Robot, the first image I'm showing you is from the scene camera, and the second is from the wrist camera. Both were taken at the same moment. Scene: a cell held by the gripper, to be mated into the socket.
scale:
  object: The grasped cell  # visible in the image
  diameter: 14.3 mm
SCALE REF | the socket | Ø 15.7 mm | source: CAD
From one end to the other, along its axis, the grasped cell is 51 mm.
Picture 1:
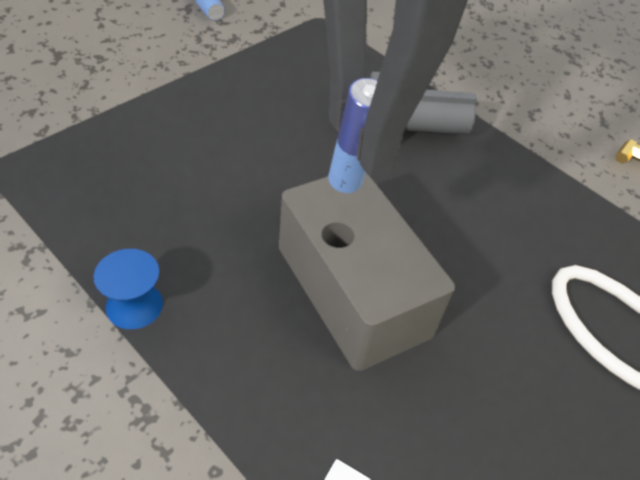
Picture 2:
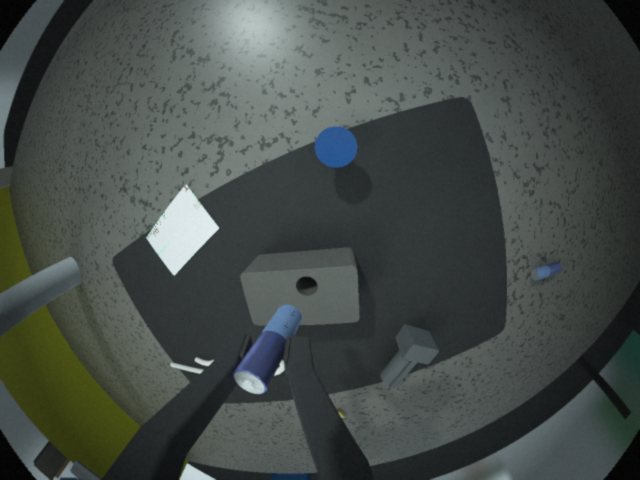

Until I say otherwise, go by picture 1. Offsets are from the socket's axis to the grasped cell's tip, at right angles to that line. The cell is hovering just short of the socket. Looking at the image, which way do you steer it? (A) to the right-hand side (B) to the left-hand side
A
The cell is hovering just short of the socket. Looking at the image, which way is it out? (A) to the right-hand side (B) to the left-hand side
B
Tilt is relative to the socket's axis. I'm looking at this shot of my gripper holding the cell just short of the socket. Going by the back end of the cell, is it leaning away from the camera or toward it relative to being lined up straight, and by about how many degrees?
Toward the camera, 7°
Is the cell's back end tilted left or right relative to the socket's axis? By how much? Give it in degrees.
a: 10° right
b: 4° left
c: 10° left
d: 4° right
d
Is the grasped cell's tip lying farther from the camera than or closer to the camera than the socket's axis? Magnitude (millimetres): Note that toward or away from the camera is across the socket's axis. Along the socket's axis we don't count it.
5.5 mm closer
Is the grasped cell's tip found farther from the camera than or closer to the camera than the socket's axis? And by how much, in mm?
5.5 mm closer
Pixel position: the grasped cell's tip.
(345, 179)
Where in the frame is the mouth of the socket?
(337, 235)
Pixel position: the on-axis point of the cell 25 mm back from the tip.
(356, 139)
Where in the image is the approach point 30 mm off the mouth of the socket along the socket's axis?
(345, 190)
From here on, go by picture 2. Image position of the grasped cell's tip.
(289, 315)
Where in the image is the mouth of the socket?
(306, 286)
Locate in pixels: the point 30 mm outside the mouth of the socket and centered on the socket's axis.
(300, 309)
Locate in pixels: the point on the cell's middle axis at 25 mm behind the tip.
(272, 344)
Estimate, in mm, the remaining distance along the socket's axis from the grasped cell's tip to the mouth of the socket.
42.0 mm
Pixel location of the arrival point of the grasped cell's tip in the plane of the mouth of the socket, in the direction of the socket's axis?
(300, 281)
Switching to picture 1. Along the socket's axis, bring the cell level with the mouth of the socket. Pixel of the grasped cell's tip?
(334, 243)
